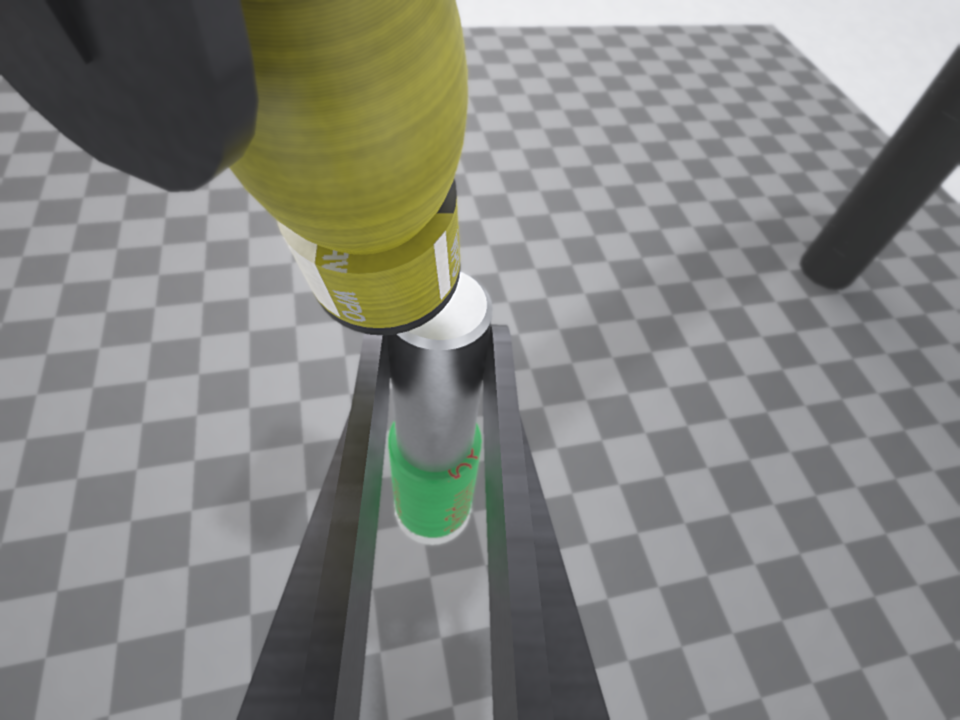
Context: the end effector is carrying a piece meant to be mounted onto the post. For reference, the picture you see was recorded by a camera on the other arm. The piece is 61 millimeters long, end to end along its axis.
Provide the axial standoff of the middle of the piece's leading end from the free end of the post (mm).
7.3

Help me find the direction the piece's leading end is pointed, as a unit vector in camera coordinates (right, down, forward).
[0.00, 0.39, 0.92]

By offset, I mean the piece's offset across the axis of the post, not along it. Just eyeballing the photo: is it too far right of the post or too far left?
It's too far left.

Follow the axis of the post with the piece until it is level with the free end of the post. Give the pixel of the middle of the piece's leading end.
(389, 304)

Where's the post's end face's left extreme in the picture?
(391, 302)

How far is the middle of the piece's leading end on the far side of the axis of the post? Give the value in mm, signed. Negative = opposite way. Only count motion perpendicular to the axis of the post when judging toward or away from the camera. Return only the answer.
-0.3

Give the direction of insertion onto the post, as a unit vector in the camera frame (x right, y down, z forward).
[-0.08, 0.58, 0.81]

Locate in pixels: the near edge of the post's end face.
(441, 339)

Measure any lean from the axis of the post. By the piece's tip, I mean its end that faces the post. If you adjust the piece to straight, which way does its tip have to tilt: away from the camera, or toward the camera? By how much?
Toward the camera, 12 degrees

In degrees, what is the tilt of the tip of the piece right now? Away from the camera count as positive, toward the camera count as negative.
+12°

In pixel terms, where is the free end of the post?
(439, 302)

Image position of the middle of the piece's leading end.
(386, 269)
